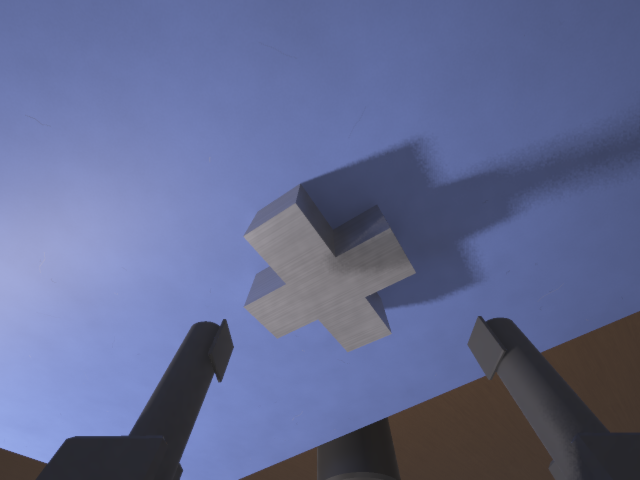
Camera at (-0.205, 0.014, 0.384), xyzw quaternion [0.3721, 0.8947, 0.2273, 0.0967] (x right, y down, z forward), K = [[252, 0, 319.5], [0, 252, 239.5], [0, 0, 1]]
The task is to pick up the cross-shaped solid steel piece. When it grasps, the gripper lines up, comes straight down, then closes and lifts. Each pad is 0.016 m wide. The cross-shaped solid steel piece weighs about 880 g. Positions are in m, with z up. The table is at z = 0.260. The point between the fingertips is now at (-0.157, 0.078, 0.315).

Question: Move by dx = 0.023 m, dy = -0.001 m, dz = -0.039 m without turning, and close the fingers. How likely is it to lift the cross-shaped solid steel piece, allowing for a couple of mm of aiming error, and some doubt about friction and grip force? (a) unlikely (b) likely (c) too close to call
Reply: b

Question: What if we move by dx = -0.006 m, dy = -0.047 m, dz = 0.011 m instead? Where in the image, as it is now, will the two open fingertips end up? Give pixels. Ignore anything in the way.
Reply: (93, 271) and (426, 266)

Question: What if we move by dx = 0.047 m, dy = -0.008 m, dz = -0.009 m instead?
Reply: (164, 359) and (362, 356)

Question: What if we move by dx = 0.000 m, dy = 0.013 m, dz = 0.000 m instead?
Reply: (256, 348) and (488, 346)

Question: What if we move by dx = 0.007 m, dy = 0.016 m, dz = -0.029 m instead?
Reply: (266, 310) and (446, 308)

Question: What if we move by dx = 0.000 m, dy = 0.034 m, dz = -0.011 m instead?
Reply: (296, 349) and (495, 346)

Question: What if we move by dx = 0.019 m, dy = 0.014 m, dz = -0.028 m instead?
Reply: (248, 321) and (425, 319)

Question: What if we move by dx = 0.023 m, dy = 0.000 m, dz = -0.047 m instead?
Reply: (232, 288) and (393, 286)
